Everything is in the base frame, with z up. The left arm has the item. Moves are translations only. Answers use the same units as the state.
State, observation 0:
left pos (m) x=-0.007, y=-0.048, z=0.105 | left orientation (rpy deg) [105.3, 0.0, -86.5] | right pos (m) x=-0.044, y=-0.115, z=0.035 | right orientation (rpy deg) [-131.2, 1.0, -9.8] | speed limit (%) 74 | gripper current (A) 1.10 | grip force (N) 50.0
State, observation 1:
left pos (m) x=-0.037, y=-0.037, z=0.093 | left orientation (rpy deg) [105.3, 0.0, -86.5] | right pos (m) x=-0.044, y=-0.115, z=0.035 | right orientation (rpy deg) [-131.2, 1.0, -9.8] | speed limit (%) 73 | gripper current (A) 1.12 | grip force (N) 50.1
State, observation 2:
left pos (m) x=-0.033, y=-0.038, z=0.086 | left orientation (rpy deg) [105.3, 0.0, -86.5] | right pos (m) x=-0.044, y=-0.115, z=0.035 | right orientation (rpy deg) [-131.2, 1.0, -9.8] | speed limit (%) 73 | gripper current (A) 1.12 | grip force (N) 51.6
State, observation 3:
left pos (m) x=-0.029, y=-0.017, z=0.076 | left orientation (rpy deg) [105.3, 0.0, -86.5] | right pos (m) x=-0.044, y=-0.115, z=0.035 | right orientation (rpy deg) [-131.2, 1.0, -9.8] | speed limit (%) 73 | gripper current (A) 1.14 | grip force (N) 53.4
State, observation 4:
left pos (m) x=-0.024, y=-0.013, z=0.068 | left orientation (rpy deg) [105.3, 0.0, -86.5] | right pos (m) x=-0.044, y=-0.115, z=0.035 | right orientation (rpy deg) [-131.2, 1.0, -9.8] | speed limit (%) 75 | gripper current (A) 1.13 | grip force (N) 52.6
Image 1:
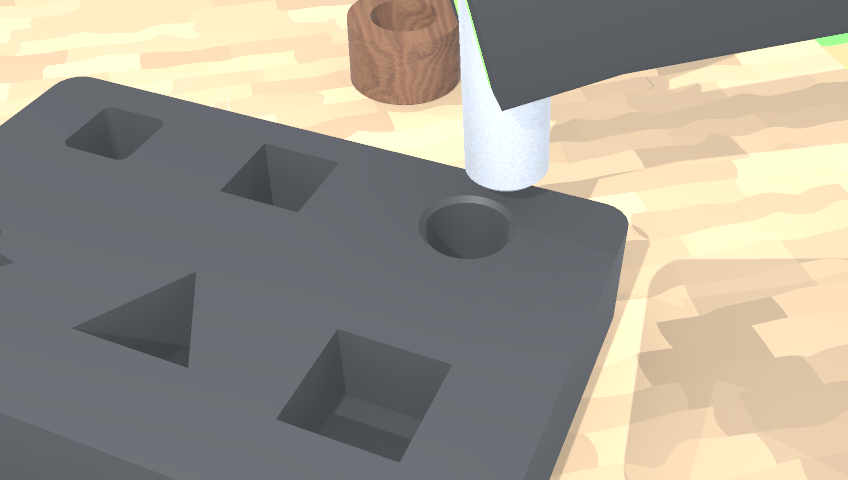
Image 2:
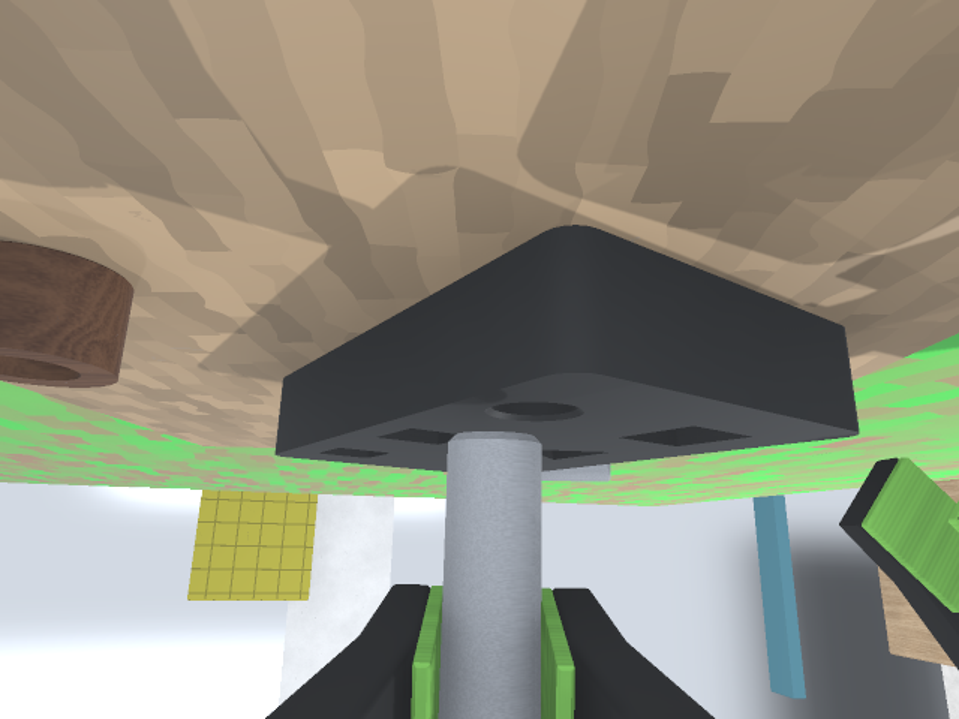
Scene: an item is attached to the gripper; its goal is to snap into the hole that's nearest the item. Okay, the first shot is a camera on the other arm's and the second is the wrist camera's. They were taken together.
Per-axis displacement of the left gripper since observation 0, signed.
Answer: x=-0.017, y=0.035, z=-0.037
